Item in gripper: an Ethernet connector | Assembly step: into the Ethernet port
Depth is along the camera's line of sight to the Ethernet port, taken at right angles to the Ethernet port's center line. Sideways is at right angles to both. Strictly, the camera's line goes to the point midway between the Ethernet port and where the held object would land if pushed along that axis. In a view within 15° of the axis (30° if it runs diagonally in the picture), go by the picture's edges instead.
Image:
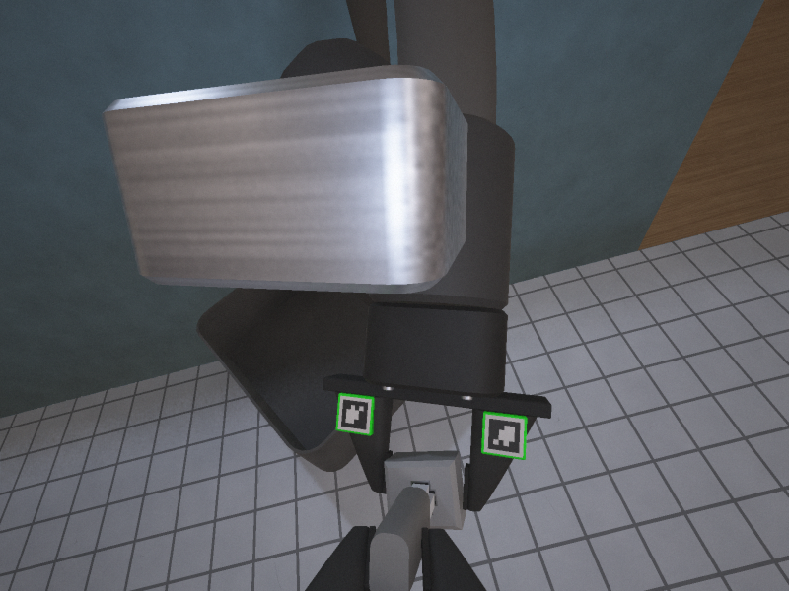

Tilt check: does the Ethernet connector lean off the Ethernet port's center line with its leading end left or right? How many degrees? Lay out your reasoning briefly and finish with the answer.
Leading end at (421, 498)
50 mm back along its center line: (392, 561)
If it were straight, that would be at (384, 559)
The difference has a component of 7.7 px right
At about 3.82 px/mm, that's 7.7 / 3.82 = 2.0 mm
Its tail end leans asin(2.0 / 50) = 2° that way, so its leading end points left
So: left, 2°

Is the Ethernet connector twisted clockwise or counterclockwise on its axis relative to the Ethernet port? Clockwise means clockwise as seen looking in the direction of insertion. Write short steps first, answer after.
Across its leading end, its midline runs from (410, 497) to (431, 500)
Matched to the Ethernet port, that would run from (410, 499) to (431, 498)
So it's rolled about 6° clockwise
So: clockwise

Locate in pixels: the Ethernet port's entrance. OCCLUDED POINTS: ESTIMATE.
(421, 497)

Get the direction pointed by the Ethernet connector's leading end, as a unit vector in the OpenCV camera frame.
[0.23, 0.17, 0.96]

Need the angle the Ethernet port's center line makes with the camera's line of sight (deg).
22°

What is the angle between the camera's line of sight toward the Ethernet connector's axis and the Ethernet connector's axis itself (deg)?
21°

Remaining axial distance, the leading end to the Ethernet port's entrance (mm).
1.5 mm

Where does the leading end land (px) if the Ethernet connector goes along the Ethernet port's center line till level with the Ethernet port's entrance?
(421, 497)

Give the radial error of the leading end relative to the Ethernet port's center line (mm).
0.0 mm

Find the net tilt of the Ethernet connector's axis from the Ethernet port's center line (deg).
3°
